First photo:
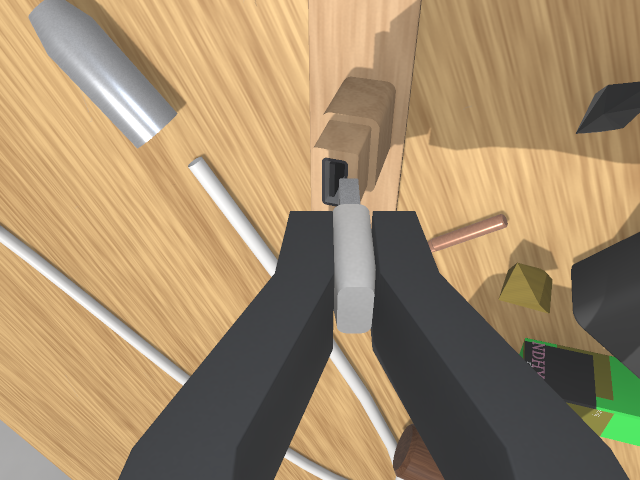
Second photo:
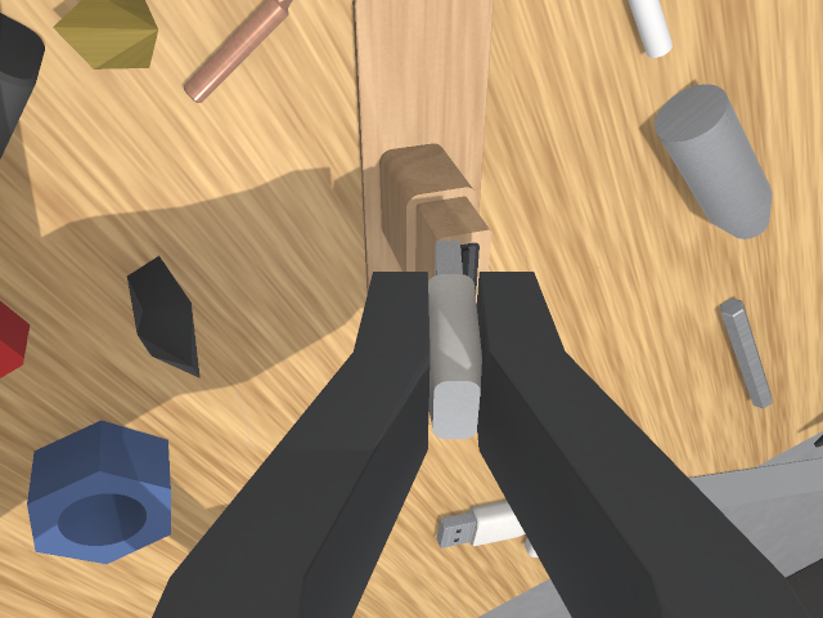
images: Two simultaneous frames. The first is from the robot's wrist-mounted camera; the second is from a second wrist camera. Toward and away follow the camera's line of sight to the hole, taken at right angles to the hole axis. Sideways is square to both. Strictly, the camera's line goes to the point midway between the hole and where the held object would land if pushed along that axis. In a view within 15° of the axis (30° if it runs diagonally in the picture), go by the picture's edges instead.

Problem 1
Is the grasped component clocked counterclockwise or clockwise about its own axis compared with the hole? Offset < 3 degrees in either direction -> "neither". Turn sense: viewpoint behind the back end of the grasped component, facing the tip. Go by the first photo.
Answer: neither

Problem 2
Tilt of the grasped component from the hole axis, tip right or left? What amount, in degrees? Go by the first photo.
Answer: Left, 15.7 degrees

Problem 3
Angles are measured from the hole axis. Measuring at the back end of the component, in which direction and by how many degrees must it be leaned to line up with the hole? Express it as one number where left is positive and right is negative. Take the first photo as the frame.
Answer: +15.7°

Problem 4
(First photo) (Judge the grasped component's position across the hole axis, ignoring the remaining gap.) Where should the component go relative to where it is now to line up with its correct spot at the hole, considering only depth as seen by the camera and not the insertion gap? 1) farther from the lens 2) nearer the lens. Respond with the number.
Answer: 2

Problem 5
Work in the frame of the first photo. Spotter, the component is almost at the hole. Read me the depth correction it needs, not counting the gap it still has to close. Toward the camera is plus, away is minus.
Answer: +1.9 mm

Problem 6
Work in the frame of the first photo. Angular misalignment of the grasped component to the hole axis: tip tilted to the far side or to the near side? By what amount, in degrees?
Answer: Far side, 6.9 degrees

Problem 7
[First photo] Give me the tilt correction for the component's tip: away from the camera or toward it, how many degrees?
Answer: Toward the camera, 6.9°
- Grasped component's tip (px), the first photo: [347, 198]
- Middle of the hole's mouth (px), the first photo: [334, 183]
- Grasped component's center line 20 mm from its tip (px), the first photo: [351, 254]
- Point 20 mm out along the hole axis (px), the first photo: [308, 236]
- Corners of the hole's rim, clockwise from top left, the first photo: [325, 160], [345, 163], [343, 205], [324, 201]
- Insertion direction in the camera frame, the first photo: [0.29, -0.64, 0.71]
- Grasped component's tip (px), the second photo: [446, 266]
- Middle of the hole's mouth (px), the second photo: [462, 274]
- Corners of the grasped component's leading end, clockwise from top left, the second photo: [435, 240], [460, 240], [457, 290], [434, 290]
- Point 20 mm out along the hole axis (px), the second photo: [502, 339]
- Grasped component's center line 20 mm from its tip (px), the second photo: [451, 338]
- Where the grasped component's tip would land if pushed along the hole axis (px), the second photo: [445, 263]
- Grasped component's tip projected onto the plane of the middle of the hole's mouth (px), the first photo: [348, 196]
